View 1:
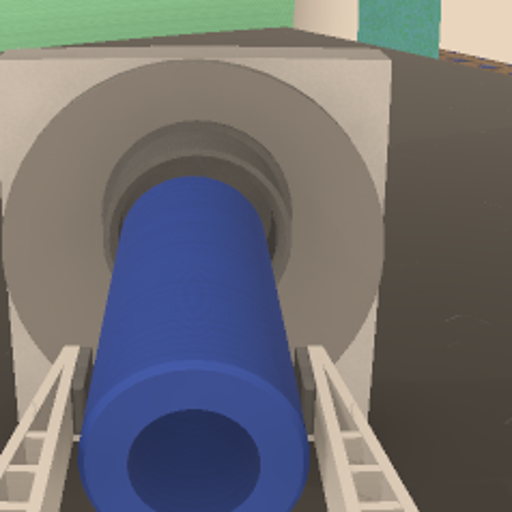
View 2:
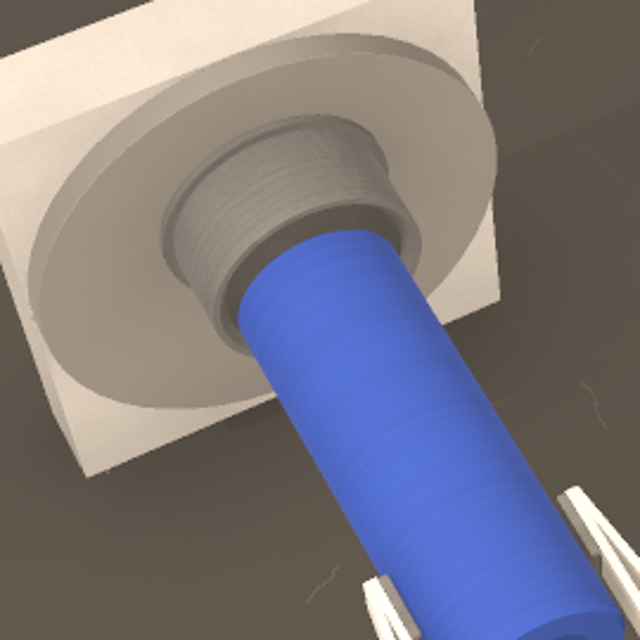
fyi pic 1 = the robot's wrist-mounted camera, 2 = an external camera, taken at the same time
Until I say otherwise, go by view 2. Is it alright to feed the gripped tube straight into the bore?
Yes. It's lined up and straight, so slide it straight in.

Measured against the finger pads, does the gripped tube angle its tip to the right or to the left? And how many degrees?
0°
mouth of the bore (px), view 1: (197, 240)
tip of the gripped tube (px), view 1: (192, 246)
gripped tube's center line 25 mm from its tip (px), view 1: (192, 285)
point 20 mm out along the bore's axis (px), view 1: (197, 271)
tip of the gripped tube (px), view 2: (319, 292)
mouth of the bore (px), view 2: (319, 280)
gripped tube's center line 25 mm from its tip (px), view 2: (373, 383)
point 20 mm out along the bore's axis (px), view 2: (362, 352)
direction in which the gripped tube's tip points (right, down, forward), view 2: [-0.50, -0.74, 0.45]
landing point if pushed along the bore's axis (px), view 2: (314, 284)
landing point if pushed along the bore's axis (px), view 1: (192, 243)
